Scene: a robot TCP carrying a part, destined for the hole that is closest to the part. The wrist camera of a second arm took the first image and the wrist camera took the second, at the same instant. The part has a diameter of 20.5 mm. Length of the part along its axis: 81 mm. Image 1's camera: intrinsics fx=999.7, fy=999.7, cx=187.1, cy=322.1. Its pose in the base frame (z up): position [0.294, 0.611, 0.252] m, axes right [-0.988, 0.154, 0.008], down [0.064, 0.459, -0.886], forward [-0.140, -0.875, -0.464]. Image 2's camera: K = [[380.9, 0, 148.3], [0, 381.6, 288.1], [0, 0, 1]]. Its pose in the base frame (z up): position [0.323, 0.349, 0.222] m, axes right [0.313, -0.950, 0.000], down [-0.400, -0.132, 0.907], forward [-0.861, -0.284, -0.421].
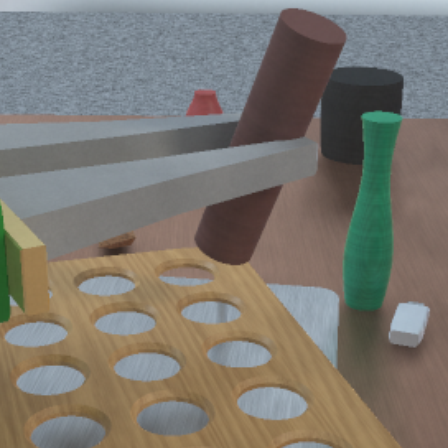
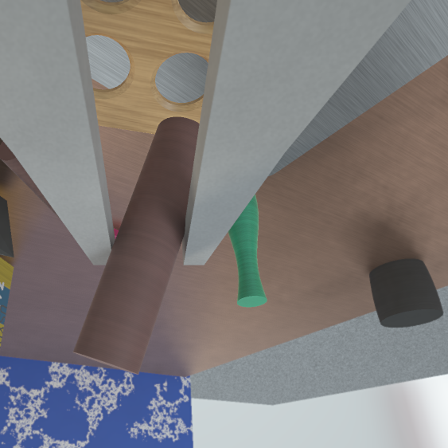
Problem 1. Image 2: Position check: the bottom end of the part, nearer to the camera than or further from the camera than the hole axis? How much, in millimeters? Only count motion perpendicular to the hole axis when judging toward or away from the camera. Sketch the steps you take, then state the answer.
Image 2: tip at (184, 138), hole at (184, 83)
Image 1: tip at (223, 245), hole at (211, 307)
Let g be the gap along the axis, d the offset away from image 2's camera, and s the offset to the right in image 2
s ≈ -0.8 mm
In image 2 it looks 16.8 mm out along the axis: 0.6 g + 0.8 d = 16.8
In image 1 it looks 20.8 mm out along the axis: 0.89 g + 0.27 d + 0.36 s = 20.8
Solving: g = 22.4 mm, d = 4.2 mm
Answer: further, 4.2 mm

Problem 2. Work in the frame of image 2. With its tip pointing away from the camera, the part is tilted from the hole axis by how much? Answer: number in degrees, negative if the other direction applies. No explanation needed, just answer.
-8
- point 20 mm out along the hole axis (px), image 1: (212, 254)
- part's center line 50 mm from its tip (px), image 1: (275, 118)
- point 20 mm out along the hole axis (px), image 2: (186, 123)
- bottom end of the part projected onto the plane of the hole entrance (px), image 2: (182, 93)
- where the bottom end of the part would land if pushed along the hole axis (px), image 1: (221, 305)

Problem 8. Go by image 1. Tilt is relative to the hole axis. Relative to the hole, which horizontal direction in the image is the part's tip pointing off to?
Left

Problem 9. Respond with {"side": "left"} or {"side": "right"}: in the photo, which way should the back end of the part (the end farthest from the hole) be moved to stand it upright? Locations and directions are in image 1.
{"side": "left"}
